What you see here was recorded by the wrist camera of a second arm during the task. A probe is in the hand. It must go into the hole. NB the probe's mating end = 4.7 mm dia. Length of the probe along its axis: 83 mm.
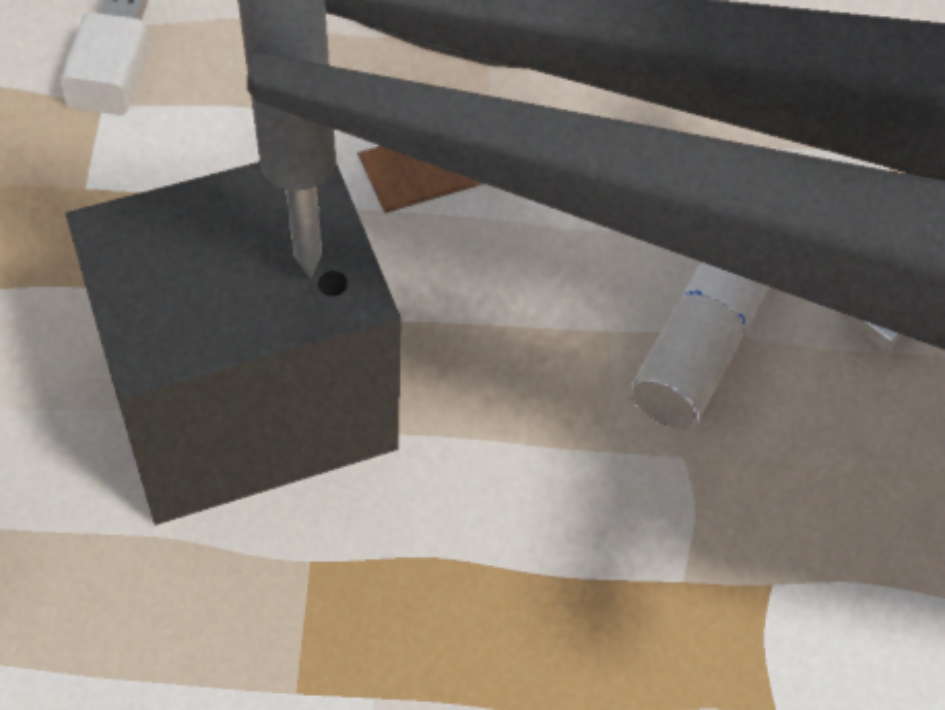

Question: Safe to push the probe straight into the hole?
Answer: No. Shift the probe 3.7 mm to the right and 0.8 mm nearer to the camera. Then slide it straight in.
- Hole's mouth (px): (332, 283)
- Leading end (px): (310, 276)
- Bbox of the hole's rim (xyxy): [317, 270, 348, 296]
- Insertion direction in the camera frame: [-0.04, 0.56, 0.83]
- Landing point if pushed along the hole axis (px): (310, 281)
